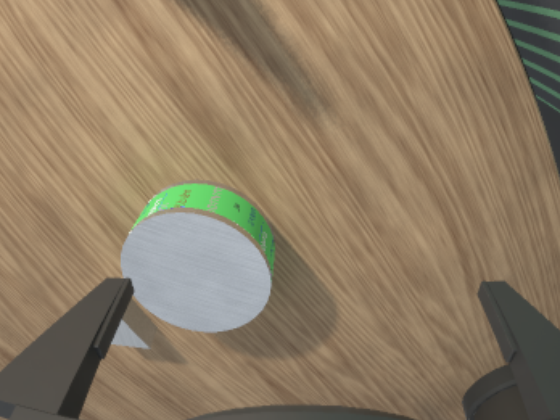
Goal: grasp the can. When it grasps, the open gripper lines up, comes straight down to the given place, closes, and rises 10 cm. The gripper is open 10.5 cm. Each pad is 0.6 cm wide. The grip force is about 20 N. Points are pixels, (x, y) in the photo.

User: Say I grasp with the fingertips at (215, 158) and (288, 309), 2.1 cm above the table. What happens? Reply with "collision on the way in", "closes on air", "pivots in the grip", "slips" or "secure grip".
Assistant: slips
